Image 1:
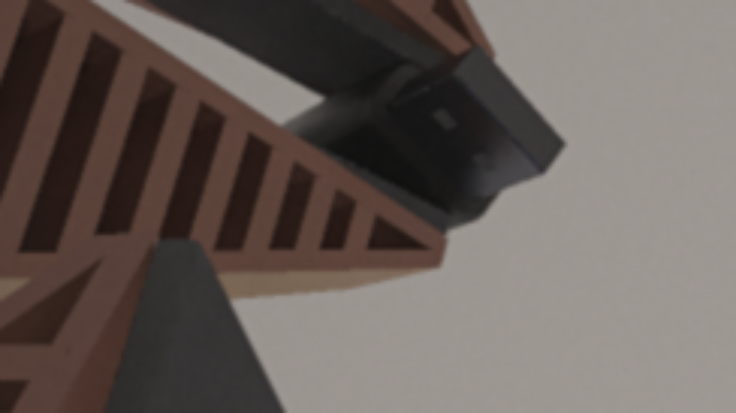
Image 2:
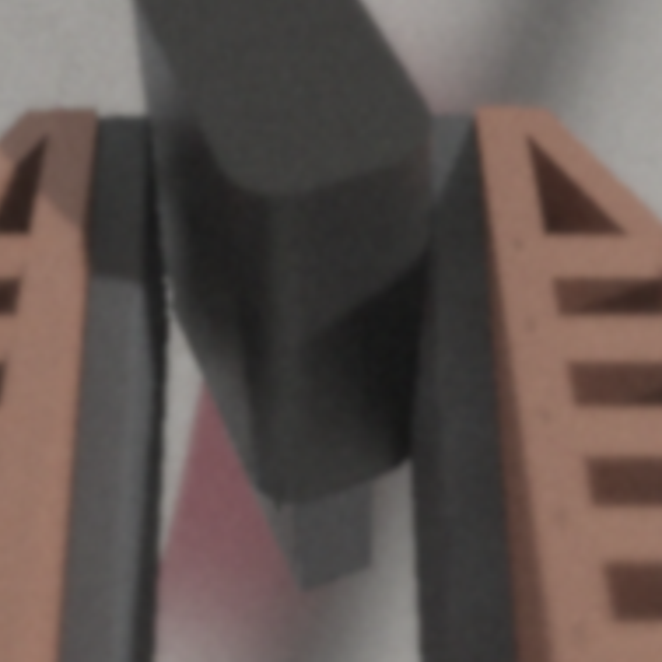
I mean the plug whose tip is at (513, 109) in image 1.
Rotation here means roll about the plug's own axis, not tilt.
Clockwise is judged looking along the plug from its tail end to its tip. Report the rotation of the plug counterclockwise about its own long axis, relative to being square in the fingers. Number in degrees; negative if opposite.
22.1

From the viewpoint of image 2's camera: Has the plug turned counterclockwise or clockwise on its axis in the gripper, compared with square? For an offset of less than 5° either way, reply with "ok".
Counterclockwise

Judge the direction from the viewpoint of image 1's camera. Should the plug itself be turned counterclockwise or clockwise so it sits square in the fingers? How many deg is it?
22.1° counterclockwise

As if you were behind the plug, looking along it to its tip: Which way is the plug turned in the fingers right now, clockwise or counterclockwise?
Counterclockwise
